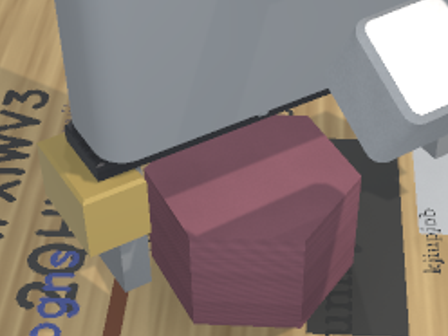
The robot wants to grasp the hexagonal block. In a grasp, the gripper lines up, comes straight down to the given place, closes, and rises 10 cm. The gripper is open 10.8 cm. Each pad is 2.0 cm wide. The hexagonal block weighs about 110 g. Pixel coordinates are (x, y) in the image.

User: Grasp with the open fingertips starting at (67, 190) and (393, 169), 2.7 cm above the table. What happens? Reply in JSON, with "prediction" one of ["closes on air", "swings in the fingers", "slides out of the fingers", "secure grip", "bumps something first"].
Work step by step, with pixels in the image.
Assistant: Way in: clear.
The fingers overlap it by 1.3 cm from their tips.
Width at the pads: 6.4 cm
Once gripped, the pads press on it about 10° from head-on.
Weight: about 110 g
Center of mass: (252, 217), 1.1 cm horizontally from the middle of where it's gripped
The pads can hold that.
Answer: {"prediction": "secure grip"}
